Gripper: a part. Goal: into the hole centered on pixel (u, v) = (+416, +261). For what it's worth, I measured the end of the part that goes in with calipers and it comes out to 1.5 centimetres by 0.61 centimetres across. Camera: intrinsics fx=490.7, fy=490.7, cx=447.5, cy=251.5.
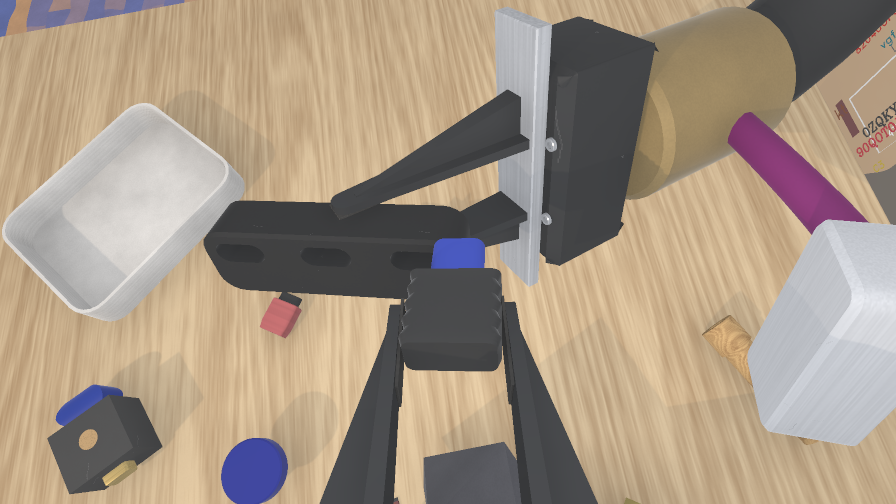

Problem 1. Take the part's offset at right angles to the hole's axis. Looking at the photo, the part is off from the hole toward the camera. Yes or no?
Yes

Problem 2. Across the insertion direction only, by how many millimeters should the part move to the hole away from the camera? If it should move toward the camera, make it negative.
+11.7 mm

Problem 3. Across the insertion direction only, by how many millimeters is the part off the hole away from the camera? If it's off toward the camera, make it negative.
-11.7 mm

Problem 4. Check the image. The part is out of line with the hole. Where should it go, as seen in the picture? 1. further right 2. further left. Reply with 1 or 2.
2

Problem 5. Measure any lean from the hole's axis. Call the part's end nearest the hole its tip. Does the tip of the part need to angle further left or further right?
Further right

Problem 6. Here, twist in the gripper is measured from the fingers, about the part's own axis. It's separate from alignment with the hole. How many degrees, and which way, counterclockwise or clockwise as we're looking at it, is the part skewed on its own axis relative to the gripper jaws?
3.6 degrees counterclockwise
